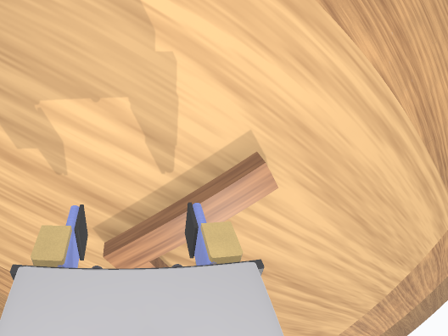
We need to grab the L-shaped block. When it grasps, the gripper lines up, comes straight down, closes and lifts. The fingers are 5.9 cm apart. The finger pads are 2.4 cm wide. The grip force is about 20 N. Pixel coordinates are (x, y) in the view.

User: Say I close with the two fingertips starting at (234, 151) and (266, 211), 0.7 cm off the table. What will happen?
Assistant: It's held firmly, and lifts cleanly.
